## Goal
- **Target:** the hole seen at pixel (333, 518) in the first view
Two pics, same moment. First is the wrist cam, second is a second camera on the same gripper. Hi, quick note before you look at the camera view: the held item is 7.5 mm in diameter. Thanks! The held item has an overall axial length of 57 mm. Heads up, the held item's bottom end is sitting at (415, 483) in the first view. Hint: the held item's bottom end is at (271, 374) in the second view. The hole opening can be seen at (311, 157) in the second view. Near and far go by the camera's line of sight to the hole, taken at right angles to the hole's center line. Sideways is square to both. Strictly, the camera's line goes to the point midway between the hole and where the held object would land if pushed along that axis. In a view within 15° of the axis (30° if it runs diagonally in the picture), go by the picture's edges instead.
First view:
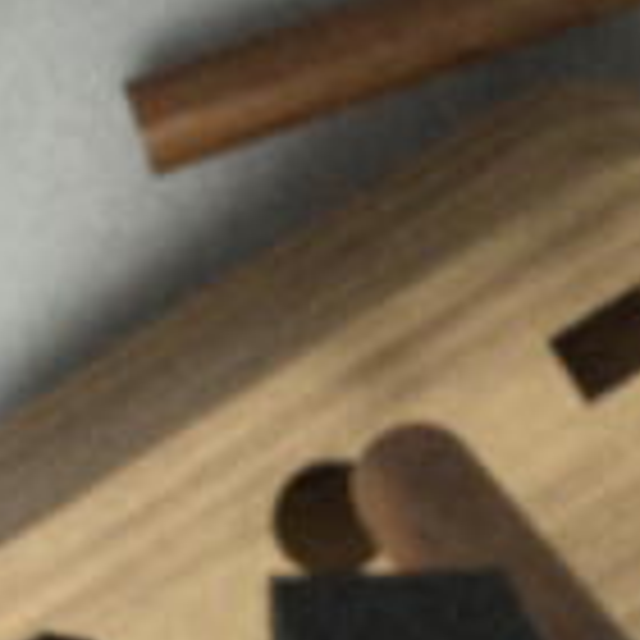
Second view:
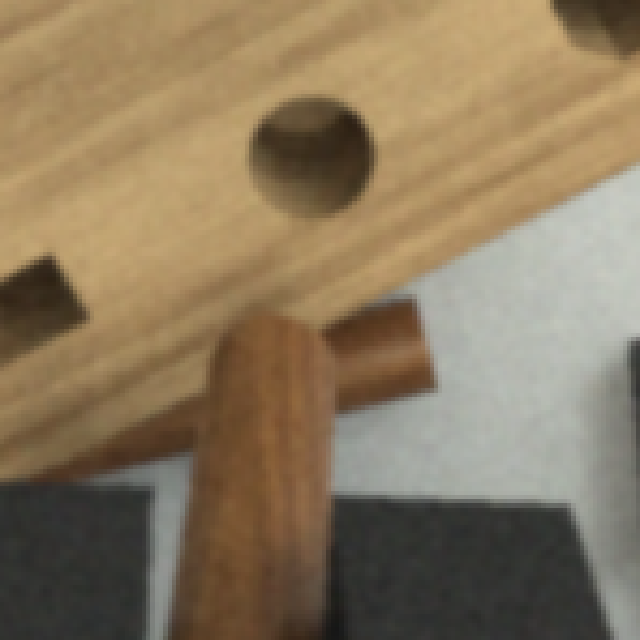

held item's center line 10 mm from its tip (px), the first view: (451, 531)
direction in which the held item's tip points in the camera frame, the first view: [-0.04, -0.24, 0.97]
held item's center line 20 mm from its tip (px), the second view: (258, 504)
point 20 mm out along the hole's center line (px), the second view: (325, 251)
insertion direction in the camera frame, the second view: [0.04, -0.35, 0.94]
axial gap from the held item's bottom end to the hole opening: 0.0194 m
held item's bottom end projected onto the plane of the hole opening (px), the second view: (264, 272)
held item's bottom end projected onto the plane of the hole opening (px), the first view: (373, 401)
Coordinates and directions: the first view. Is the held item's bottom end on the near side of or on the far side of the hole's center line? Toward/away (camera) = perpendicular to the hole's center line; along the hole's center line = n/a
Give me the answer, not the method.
near side
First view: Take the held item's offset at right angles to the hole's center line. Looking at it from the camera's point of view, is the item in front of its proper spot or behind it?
front
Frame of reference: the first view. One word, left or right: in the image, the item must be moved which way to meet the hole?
left
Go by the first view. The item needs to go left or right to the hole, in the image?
Left
